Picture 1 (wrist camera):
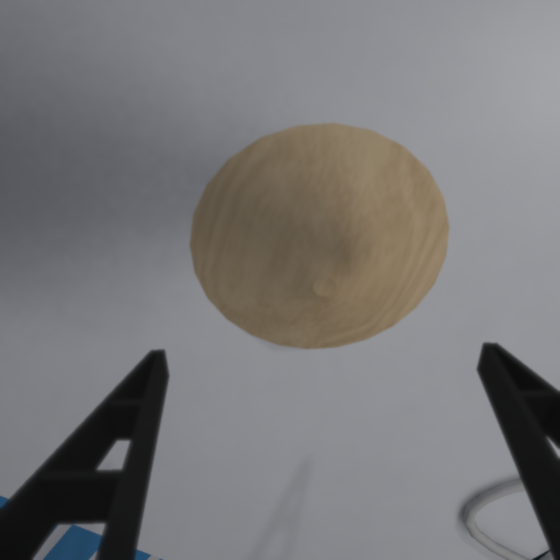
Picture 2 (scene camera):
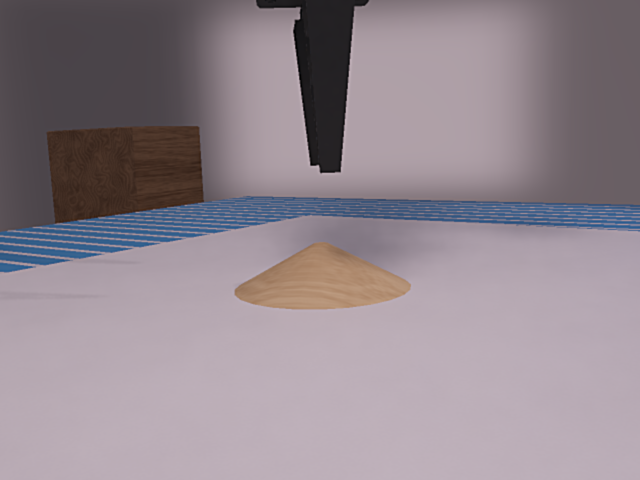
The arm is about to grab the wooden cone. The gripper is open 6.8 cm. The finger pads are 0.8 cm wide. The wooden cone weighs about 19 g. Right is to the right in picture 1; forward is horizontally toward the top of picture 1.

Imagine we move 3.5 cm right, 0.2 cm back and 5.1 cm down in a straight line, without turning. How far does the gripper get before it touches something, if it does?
About 4.5 cm
